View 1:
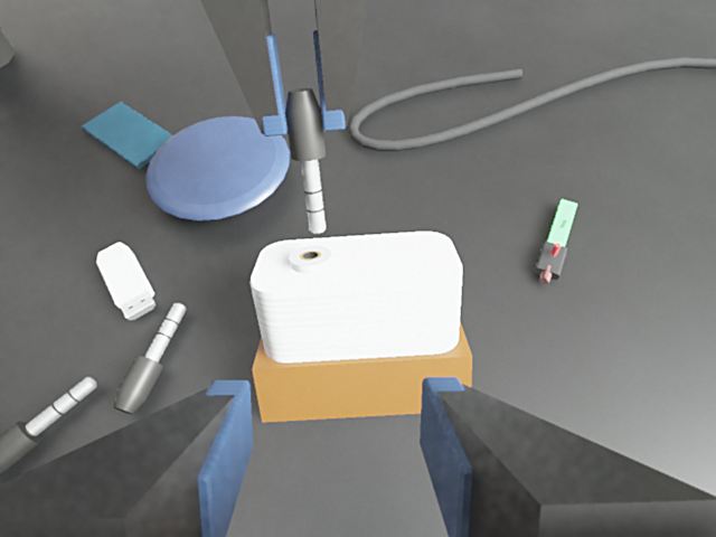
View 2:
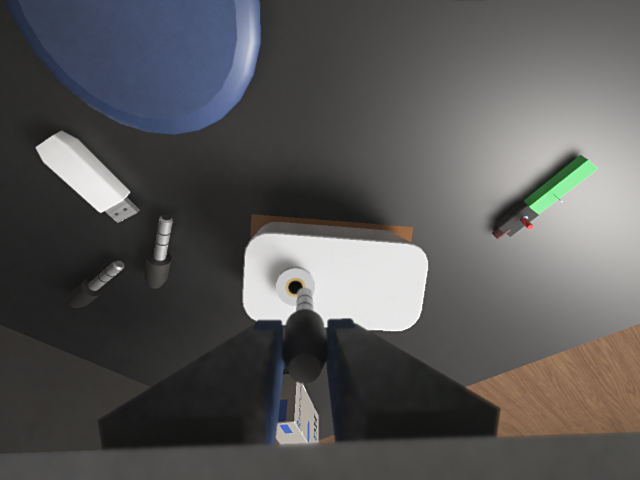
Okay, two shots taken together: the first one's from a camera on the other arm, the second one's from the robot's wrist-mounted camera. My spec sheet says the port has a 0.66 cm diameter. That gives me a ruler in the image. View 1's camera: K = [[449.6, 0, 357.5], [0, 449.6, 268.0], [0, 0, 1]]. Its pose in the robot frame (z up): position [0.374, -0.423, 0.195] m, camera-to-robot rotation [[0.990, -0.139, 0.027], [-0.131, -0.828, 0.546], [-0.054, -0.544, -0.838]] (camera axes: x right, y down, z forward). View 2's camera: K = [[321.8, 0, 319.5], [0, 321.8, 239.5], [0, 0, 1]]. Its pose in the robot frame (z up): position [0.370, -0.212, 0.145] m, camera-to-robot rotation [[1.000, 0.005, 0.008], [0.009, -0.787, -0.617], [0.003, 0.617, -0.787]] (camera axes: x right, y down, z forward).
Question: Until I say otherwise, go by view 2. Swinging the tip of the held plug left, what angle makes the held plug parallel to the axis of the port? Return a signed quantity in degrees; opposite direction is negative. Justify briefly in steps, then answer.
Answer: Tip at (304, 294)
50 mm back along its center line: (304, 362)
If it were straight, that would be at (305, 362)
The difference has a component of 0.4 px left
At about 3.89 px/mm, that's 0.4 / 3.89 = 0.1 mm
Its rear end leans asin(0.1 / 50) = 0° that way
Answer: 0
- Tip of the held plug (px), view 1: (317, 231)
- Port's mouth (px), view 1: (310, 255)
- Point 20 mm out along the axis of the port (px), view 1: (304, 209)
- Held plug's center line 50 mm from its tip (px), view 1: (301, 98)
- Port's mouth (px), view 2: (295, 287)
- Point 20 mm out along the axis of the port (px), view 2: (294, 305)
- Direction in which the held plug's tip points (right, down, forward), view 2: [-0.05, -0.19, 0.98]
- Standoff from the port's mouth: 10.2 mm
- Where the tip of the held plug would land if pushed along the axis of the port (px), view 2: (304, 286)
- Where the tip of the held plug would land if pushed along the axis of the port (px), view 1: (320, 253)
